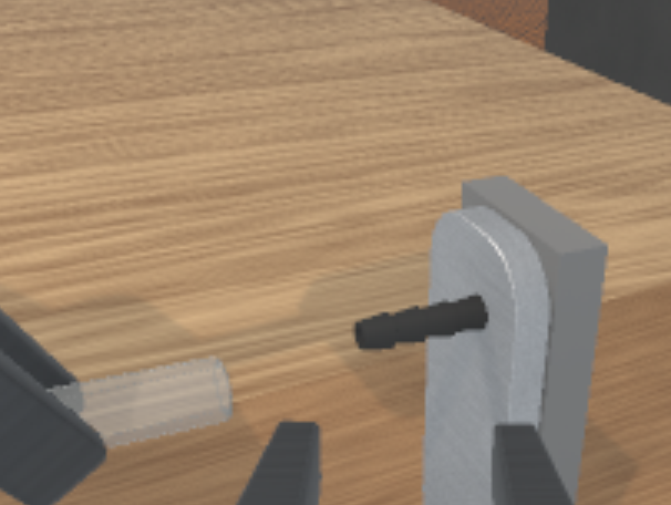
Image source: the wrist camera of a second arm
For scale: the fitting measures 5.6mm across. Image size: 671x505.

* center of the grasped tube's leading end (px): (223, 388)
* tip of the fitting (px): (359, 336)
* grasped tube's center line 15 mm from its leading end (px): (113, 411)
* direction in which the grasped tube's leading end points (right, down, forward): [0.89, -0.18, 0.42]

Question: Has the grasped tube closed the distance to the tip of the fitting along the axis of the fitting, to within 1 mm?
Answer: no
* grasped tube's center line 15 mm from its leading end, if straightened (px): (112, 411)
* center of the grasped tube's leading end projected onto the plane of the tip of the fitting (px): (366, 357)

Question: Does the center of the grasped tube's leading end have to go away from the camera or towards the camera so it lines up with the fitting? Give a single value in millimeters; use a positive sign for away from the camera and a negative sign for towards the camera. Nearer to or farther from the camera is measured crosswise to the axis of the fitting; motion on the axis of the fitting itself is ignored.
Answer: 1.3

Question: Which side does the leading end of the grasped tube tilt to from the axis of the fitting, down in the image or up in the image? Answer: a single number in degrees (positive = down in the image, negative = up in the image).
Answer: 0

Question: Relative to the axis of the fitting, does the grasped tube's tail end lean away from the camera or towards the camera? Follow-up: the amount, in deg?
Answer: towards, 2°
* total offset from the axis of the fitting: 3.6 mm
